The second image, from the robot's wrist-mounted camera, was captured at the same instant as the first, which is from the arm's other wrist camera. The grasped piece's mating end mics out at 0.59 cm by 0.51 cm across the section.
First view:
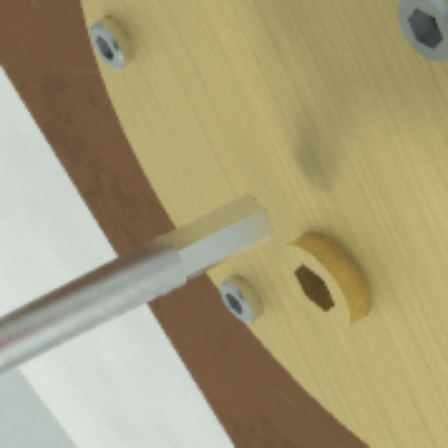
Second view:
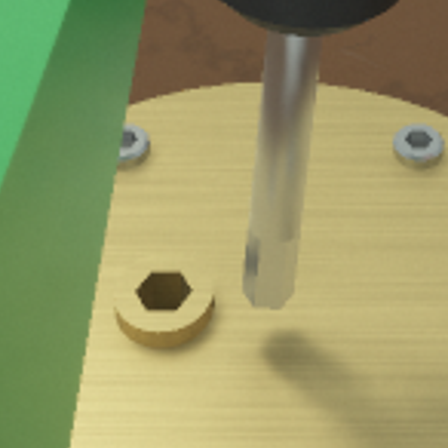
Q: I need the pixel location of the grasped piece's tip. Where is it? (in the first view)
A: (260, 215)
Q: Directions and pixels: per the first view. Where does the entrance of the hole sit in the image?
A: (314, 288)
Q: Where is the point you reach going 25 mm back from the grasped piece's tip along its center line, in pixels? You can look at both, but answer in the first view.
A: (44, 323)
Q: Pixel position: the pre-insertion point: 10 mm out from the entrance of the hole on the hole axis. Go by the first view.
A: (237, 338)
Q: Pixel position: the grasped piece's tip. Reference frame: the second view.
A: (267, 294)
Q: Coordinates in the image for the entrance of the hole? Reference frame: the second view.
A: (163, 291)
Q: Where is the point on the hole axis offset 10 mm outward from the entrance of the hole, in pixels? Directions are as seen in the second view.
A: (159, 228)
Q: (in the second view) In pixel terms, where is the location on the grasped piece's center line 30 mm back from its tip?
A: (291, 73)
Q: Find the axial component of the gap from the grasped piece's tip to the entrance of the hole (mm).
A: 3.1 mm
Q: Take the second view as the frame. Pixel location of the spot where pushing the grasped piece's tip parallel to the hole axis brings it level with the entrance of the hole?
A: (267, 313)
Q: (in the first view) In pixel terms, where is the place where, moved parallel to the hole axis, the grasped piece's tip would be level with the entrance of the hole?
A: (286, 199)
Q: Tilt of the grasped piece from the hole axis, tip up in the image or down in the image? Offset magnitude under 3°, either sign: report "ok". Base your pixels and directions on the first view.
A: down
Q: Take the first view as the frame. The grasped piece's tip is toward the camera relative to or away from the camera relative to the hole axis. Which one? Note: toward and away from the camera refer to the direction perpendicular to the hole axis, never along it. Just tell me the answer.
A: toward
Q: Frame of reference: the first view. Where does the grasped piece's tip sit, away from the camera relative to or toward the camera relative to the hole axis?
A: toward
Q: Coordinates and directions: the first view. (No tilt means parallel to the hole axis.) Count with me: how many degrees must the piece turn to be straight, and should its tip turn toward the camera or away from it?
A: 3 degrees, away from the camera.
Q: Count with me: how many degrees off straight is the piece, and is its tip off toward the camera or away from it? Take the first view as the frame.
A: 3 degrees, toward the camera.
